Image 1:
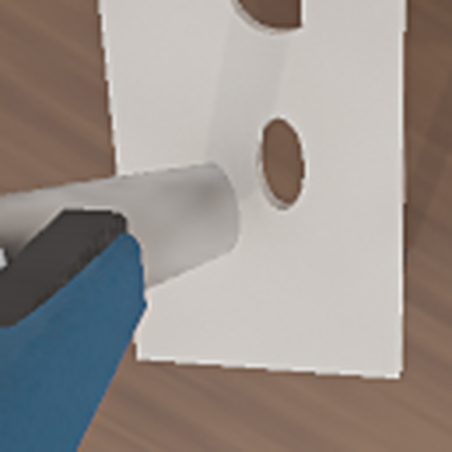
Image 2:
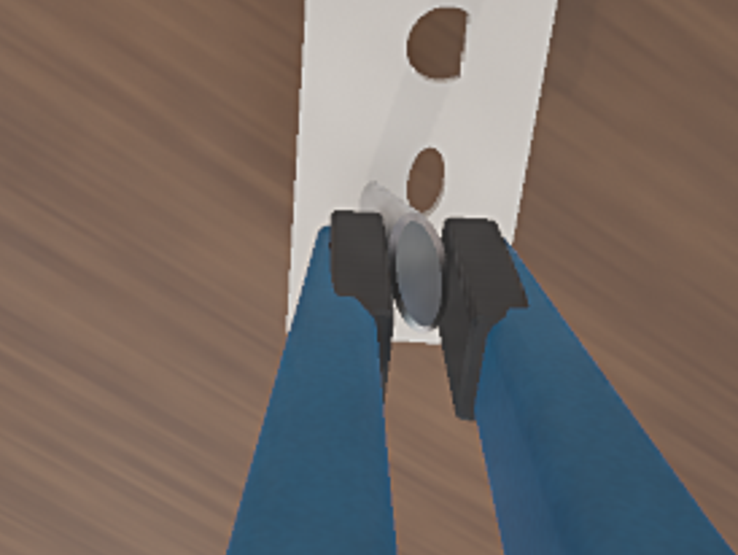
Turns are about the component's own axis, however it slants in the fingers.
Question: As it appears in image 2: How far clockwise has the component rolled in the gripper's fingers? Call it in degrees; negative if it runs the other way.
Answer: -12
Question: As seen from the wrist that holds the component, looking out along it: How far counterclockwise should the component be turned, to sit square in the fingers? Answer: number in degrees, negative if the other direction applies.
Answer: -12
